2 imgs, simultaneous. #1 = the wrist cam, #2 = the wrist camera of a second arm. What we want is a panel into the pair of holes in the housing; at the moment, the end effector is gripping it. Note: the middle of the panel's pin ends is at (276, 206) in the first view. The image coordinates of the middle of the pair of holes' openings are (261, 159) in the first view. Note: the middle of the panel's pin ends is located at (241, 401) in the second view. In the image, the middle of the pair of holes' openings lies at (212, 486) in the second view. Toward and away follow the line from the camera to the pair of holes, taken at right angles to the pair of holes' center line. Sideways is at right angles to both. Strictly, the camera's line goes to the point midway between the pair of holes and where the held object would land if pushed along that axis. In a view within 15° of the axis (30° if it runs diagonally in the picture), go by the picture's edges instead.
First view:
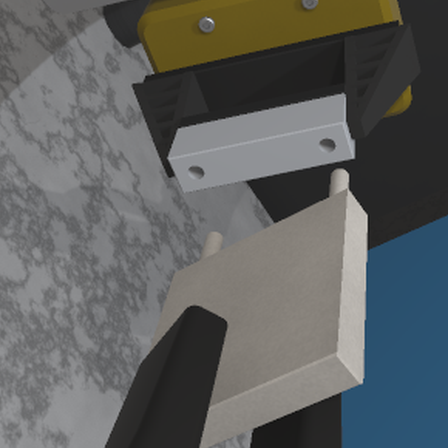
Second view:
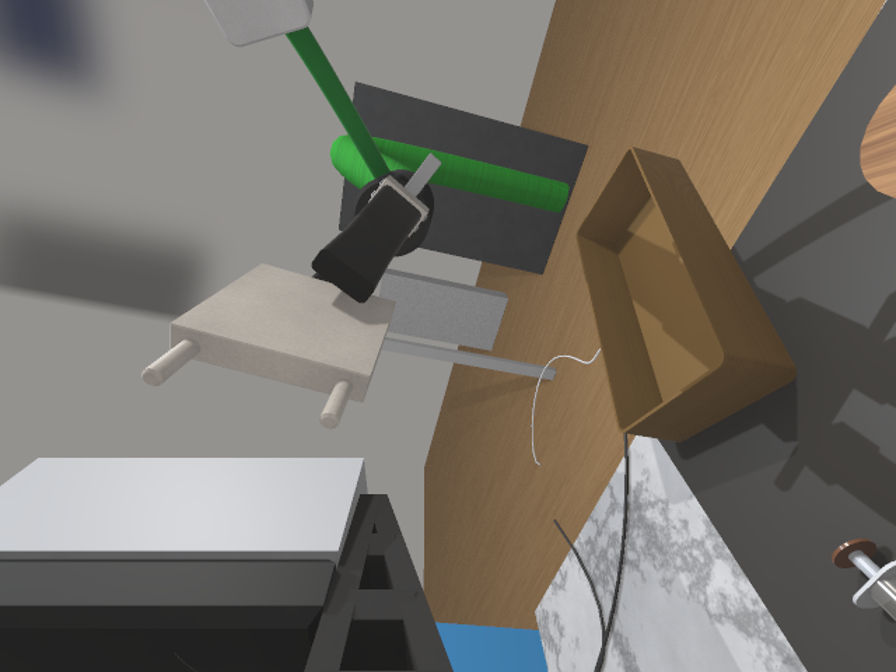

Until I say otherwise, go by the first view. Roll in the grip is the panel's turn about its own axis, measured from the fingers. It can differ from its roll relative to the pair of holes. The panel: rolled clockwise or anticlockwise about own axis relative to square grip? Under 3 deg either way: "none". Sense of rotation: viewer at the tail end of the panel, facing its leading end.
clockwise

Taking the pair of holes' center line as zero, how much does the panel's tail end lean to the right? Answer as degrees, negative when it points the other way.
-1

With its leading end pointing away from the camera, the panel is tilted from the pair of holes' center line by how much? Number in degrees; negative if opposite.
1

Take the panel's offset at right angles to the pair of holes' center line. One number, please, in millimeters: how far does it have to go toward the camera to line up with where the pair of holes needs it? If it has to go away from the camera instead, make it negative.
-2.8 mm

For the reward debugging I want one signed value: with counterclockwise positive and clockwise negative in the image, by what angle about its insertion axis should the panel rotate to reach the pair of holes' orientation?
-17°

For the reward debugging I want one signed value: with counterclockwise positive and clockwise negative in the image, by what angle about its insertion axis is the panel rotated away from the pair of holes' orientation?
17°

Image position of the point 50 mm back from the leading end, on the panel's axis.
(249, 349)

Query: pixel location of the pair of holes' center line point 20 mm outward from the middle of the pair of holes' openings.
(253, 201)

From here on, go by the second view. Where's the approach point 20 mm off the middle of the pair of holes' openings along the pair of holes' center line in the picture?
(263, 413)

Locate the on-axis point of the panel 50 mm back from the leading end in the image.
(313, 312)

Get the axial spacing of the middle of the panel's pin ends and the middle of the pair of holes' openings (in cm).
2.43 cm

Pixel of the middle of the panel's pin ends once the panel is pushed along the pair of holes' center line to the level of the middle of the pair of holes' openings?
(171, 486)

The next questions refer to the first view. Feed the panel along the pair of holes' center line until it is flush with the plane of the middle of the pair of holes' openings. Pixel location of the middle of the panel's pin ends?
(283, 154)

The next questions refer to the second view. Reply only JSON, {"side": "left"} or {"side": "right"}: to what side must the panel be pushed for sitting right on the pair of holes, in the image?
{"side": "right"}

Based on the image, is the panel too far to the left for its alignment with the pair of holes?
Yes
